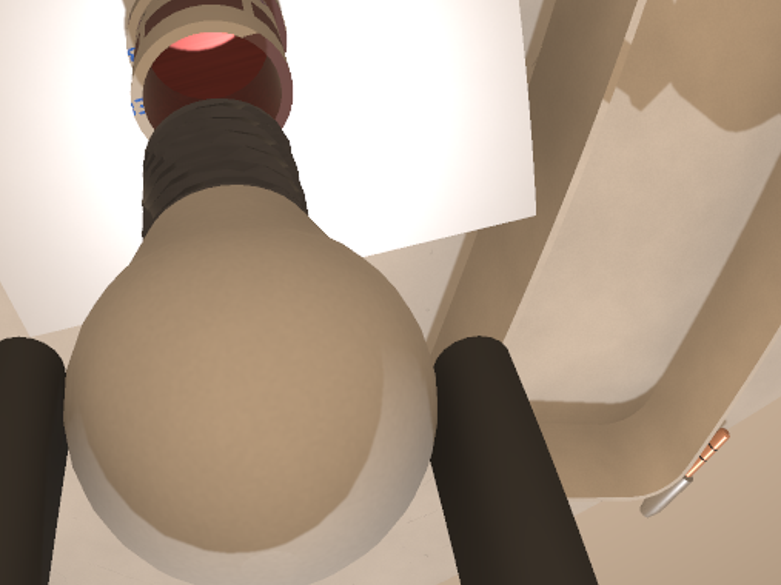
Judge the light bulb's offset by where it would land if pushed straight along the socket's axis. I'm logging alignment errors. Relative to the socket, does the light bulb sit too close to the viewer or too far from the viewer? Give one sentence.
It sits too far from the viewer.

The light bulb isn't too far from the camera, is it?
Yes, it is.

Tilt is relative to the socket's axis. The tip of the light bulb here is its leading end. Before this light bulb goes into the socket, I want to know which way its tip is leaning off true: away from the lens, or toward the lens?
Toward the lens

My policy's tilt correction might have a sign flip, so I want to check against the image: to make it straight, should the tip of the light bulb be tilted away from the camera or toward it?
The tip should be tilted away from the camera.

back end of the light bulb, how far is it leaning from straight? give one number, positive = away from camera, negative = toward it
+3°
